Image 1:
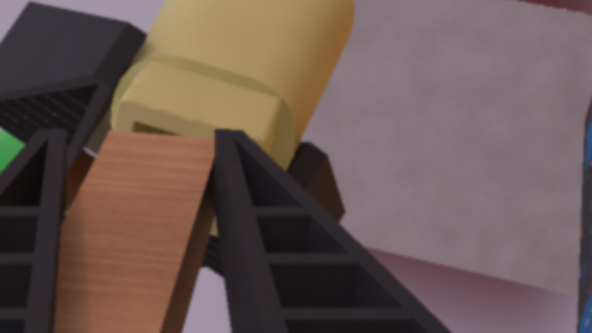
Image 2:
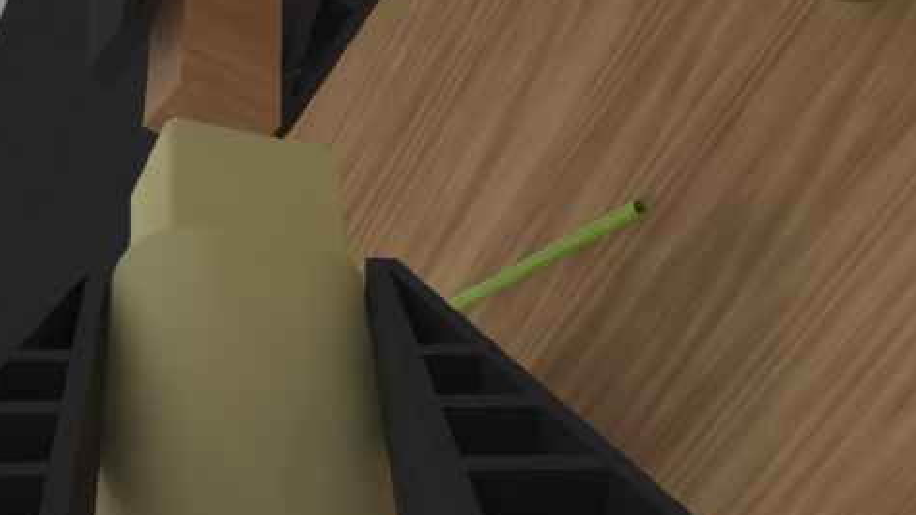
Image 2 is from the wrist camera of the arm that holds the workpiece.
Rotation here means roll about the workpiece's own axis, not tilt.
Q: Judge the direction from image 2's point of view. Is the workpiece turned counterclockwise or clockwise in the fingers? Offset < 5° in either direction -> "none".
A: clockwise
